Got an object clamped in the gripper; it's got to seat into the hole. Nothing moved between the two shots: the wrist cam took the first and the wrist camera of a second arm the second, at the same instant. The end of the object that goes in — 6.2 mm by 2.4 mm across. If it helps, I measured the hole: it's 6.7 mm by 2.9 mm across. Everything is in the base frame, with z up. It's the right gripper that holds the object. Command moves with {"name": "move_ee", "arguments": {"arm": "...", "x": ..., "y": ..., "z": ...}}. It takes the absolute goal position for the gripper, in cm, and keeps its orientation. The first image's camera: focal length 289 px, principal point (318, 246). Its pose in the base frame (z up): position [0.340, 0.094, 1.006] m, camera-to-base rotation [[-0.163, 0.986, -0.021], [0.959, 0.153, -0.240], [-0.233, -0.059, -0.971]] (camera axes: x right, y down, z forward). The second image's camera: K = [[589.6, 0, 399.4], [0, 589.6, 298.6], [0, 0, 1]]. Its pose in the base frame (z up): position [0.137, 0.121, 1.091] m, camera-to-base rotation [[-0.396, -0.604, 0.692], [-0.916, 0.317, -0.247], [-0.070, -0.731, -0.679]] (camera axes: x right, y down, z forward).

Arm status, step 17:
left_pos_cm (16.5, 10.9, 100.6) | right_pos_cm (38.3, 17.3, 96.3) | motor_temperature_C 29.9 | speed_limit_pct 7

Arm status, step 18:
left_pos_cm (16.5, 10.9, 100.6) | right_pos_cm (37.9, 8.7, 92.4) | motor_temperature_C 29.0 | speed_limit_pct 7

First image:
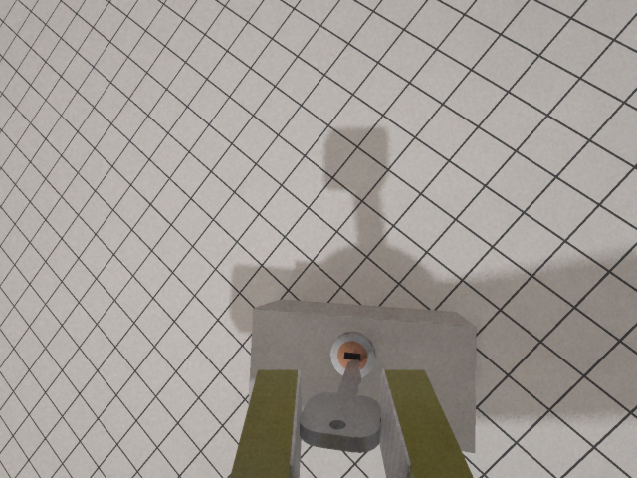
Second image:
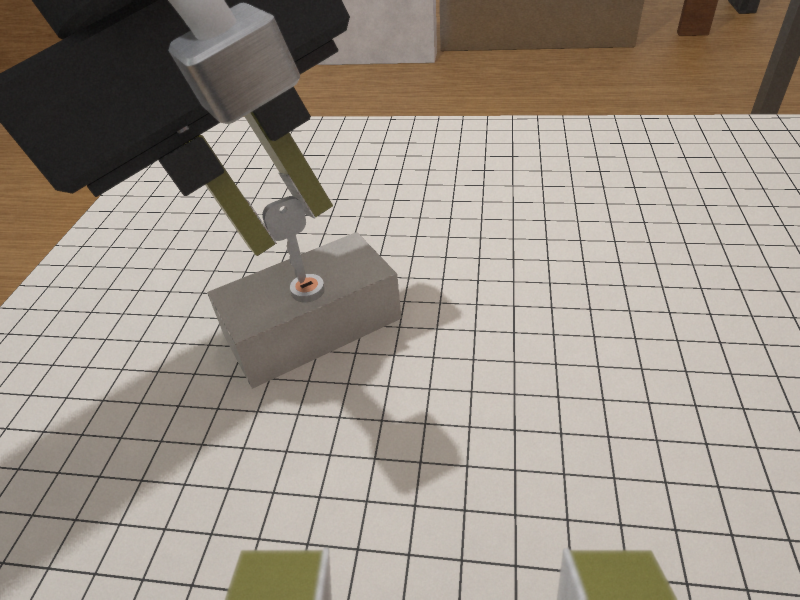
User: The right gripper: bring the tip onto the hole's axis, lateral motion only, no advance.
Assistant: {"name": "move_ee", "arguments": {"arm": "right", "x": 37.7, "y": 8.5, "z": 92.4}}
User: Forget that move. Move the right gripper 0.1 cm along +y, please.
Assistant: {"name": "move_ee", "arguments": {"arm": "right", "x": 37.9, "y": 8.8, "z": 92.4}}
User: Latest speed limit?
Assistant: 7%
